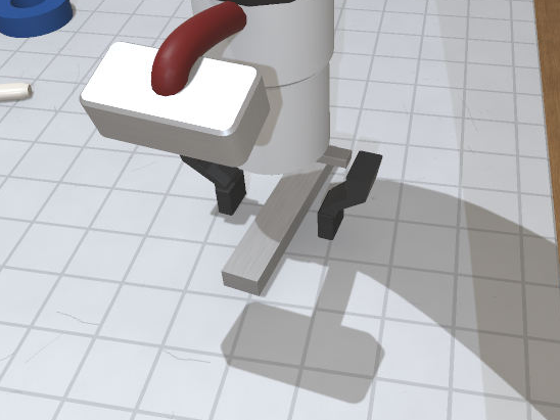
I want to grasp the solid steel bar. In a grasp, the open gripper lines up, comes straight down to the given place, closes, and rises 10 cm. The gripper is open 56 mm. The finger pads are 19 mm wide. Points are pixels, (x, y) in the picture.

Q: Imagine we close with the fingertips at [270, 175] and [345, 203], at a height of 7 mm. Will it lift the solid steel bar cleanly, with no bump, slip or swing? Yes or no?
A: Yes
